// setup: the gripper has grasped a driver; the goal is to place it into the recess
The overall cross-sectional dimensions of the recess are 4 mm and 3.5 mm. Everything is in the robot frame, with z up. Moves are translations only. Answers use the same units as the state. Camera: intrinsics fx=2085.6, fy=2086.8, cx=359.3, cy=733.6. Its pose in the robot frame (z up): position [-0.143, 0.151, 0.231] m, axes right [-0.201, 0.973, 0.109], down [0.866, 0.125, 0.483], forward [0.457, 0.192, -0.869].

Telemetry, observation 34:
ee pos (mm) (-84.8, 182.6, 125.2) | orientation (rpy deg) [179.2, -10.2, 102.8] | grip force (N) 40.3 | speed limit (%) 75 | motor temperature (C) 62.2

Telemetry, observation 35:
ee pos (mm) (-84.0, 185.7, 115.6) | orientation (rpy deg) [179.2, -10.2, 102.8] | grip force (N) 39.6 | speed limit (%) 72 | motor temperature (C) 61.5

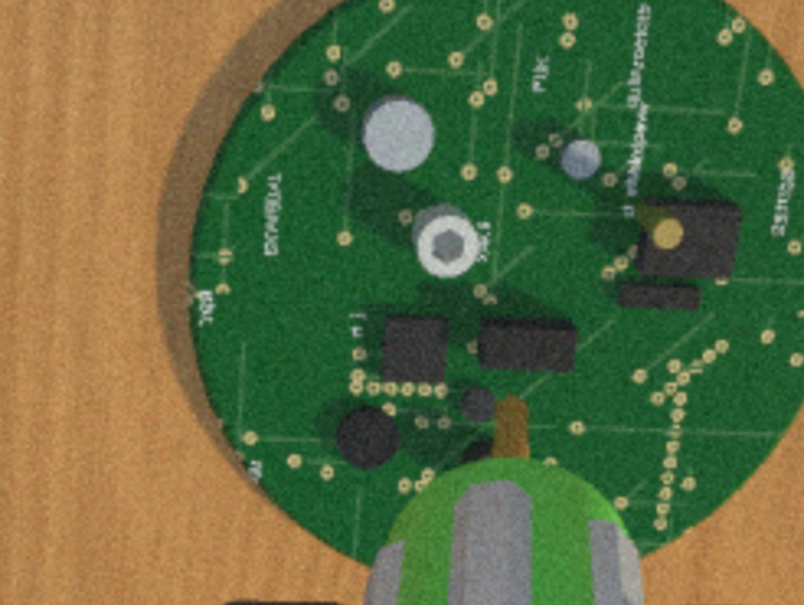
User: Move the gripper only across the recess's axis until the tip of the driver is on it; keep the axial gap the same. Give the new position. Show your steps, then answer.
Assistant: Now at (-84.0, 185.7, 115.6)
Move by (-0.1, 2.1, 0.0)
x: -84.0 - 0.1 = -84.1
y: 185.7 + 2.1 = 187.8
z: 115.6 + 0.0 = 115.6
Final answer: (-84.1, 187.8, 115.6)
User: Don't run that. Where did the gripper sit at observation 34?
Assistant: (-84.8, 182.6, 125.2)
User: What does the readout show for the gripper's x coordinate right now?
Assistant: -84.0 mm
